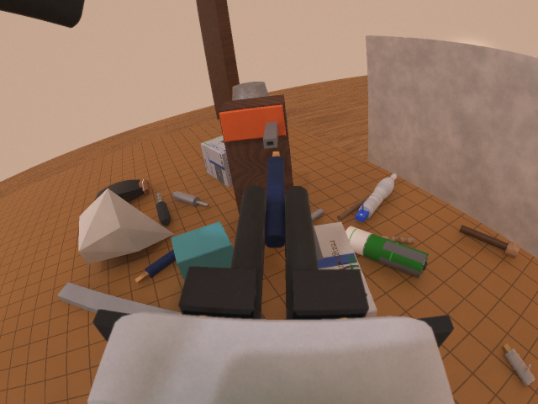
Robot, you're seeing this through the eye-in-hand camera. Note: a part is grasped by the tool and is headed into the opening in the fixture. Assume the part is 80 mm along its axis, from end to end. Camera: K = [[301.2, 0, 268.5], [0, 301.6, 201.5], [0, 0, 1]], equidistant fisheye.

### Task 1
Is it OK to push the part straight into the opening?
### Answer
No. Tilt the part's rear end 3° towards the camera, pivoting on its tip. Twist it 5° counterclockwise, as seen from its rear end. Shift the part 4.3 mm left and 2.4 mm towards the camera. Then slide it straight in.
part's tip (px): (276, 153)
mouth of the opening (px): (270, 143)
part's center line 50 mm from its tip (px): (275, 199)
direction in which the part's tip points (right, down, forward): [0.03, -0.57, 0.82]
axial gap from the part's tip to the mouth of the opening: 9.5 mm
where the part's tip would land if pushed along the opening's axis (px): (276, 147)
